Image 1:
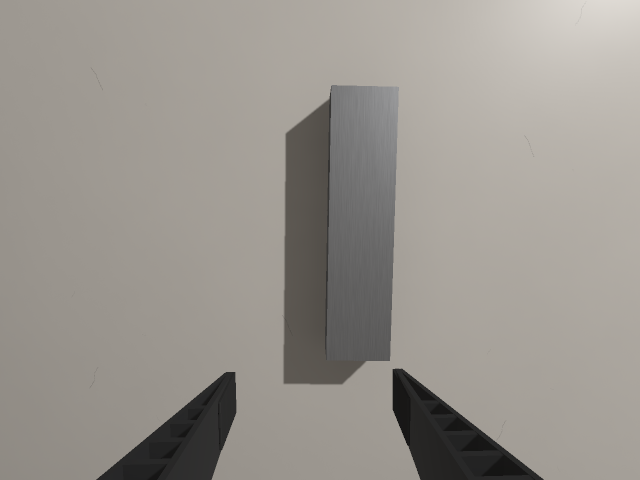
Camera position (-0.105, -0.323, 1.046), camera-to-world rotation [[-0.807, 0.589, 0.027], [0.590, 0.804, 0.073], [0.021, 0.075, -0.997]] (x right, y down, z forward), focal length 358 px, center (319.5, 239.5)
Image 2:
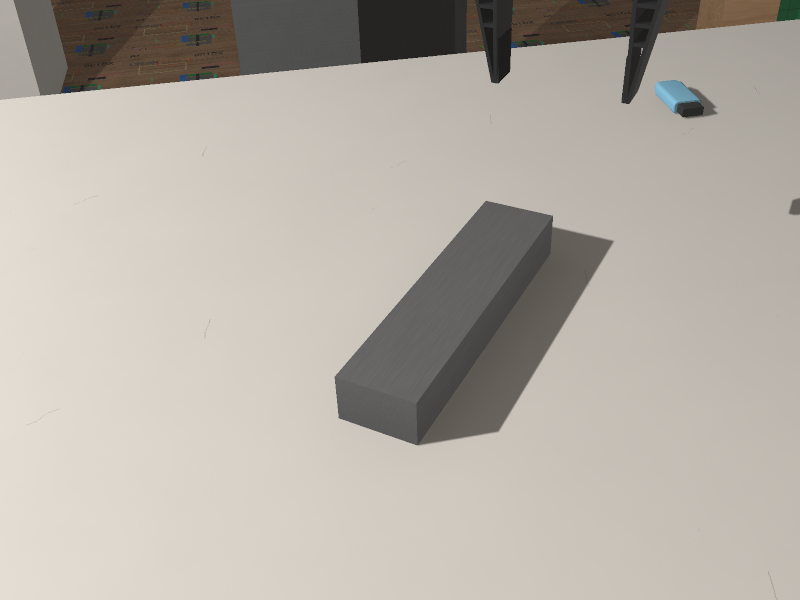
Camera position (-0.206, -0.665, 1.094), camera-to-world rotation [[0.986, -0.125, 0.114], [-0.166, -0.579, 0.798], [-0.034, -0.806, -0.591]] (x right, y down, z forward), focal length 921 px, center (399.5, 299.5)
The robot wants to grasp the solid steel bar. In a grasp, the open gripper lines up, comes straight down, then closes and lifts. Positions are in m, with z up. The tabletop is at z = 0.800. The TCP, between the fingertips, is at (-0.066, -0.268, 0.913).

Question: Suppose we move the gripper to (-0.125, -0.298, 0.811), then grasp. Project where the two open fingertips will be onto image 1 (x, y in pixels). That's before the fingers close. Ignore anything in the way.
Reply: (313, 225) and (404, 224)

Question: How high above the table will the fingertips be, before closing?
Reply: 0.011 m

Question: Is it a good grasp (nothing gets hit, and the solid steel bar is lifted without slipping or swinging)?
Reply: Yes

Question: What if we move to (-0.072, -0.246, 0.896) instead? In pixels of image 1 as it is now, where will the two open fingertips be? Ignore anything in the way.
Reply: (286, 401) and (423, 398)

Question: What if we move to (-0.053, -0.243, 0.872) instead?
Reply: (262, 402) and (381, 400)

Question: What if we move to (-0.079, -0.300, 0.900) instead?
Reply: (222, 297) and (367, 294)

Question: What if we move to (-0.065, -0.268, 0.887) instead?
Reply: (247, 364) and (379, 361)

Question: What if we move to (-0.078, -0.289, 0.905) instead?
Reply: (231, 323) and (381, 321)

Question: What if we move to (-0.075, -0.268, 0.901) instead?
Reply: (259, 365) and (404, 362)
